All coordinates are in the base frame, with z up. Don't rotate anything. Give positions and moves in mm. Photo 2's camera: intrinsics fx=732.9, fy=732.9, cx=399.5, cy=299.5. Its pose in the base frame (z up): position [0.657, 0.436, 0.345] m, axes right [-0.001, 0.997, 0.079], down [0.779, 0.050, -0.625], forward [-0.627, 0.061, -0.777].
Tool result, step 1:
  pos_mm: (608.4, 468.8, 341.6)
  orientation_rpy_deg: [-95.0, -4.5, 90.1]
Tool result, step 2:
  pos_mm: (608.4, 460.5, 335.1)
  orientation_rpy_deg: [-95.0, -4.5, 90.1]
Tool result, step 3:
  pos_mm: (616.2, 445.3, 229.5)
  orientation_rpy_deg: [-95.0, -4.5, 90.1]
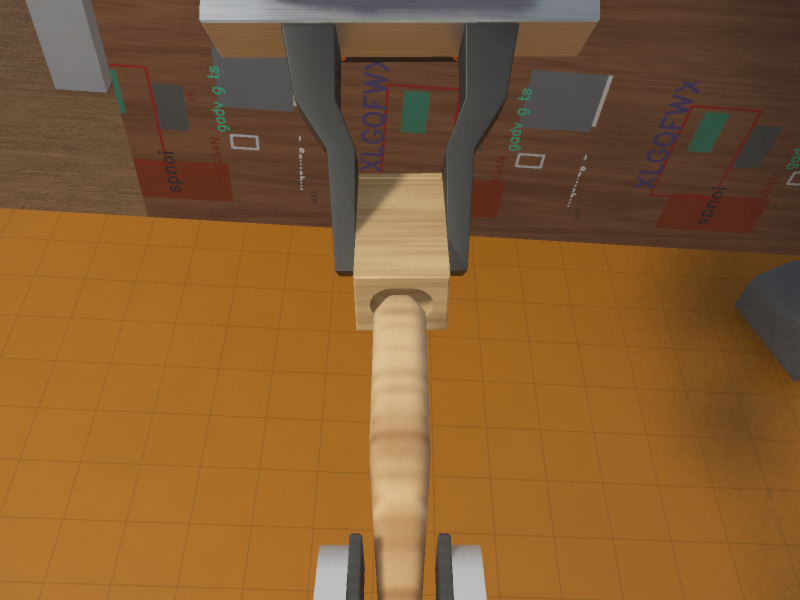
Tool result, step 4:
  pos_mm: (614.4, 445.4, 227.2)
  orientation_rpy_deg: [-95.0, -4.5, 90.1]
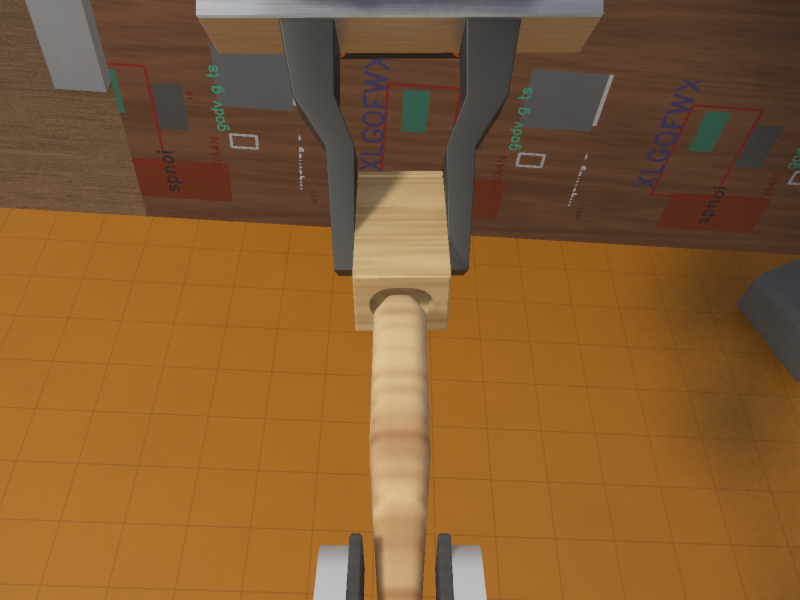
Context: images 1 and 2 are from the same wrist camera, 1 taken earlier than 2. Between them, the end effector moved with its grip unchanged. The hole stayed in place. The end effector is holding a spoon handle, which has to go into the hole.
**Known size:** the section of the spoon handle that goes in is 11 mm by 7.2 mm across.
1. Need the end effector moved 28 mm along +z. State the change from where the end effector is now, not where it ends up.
(0.0, 0.0, 28.0)
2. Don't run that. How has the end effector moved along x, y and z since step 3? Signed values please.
(-1.8, 0.1, -2.3)
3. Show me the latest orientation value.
[-95.0, -4.5, 90.1]
